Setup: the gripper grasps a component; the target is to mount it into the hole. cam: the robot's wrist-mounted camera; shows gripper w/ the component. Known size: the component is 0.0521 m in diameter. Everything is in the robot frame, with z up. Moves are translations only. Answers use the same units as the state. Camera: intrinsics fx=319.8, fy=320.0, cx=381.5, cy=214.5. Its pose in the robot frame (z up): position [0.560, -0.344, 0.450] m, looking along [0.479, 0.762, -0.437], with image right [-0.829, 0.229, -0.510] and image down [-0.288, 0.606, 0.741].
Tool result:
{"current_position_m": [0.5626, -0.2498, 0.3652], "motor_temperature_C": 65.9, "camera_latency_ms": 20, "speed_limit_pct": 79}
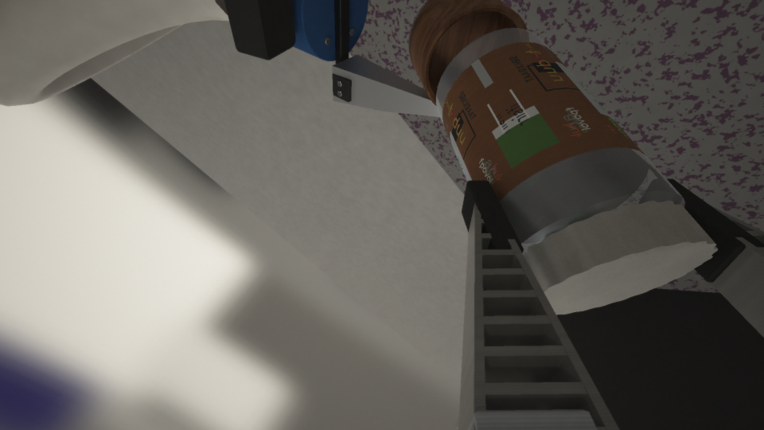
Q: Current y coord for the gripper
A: -0.2498 m
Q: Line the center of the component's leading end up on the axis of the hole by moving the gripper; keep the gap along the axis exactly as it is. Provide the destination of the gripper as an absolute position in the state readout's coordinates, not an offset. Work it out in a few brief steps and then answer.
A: Now at [0.5626, -0.2498, 0.3652]
Move by [-0.0044, 0.0093, -0.0039]
x: 0.5626 - 0.0044 = 0.5582
y: -0.2498 + 0.0093 = -0.2405
z: 0.3652 - 0.0039 = 0.3613
So: [0.5582, -0.2405, 0.3613]
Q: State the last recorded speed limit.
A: 79%
